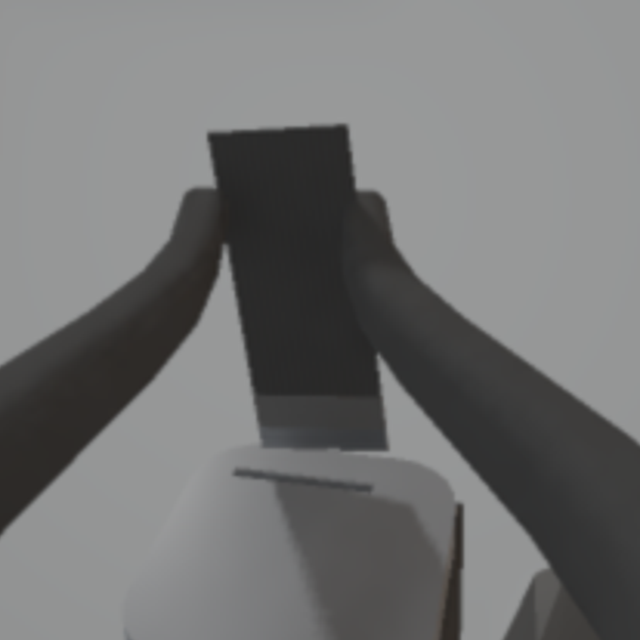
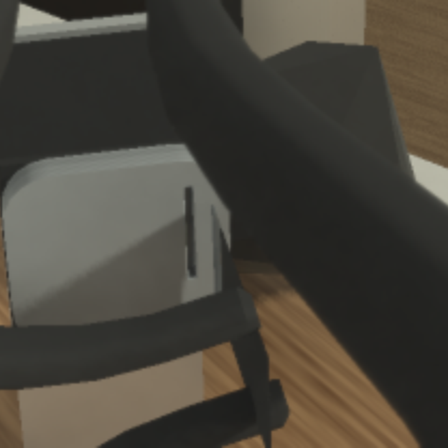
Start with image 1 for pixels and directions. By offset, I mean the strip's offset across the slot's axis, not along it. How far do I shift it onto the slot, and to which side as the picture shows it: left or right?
4 mm to the left

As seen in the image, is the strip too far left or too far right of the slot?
Too far right

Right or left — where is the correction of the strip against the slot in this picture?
Left

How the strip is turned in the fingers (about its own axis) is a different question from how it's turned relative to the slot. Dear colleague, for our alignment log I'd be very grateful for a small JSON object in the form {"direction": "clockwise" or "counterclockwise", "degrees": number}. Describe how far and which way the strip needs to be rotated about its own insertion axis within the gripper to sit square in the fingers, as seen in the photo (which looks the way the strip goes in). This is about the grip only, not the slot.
{"direction": "counterclockwise", "degrees": 15}

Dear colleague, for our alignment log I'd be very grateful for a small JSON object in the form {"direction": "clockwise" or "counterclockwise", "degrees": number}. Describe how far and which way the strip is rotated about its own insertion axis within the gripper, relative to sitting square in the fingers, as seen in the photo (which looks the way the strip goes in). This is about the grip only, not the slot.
{"direction": "clockwise", "degrees": 15}

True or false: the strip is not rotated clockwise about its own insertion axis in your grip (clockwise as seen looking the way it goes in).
False

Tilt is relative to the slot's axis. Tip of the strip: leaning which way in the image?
Right

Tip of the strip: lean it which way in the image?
Left

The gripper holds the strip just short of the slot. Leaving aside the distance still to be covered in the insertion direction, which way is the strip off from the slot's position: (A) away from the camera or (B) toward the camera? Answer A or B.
A
